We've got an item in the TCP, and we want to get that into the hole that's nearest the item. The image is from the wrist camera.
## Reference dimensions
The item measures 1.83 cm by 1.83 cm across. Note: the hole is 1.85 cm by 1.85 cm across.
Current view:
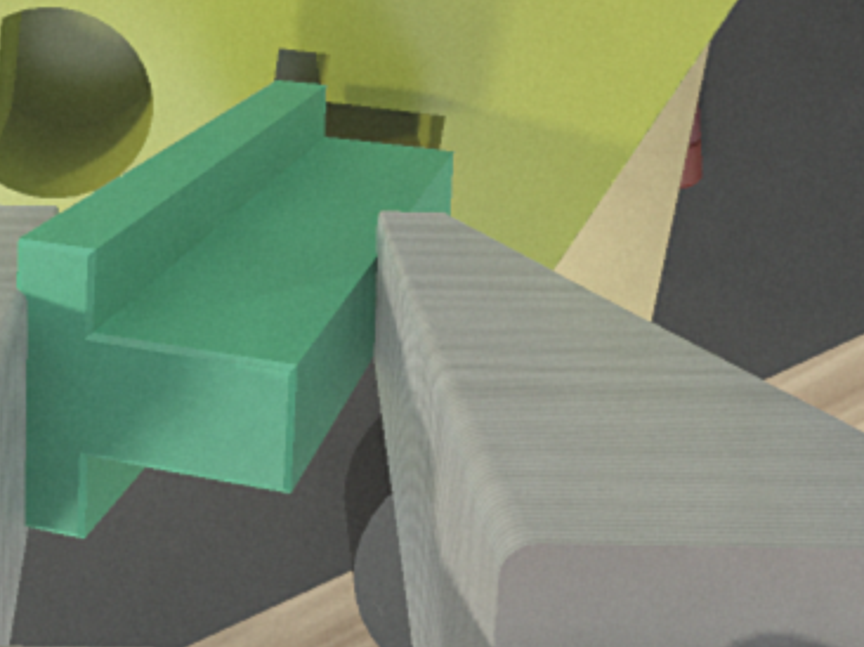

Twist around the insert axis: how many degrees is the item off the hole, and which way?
6°, counterclockwise

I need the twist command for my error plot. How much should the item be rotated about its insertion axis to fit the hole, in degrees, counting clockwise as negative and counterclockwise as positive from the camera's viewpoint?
-6°

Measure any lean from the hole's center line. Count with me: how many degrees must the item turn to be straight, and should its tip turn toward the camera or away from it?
14 degrees, toward the camera.

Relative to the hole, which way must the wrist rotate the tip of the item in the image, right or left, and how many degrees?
Left, 15 degrees
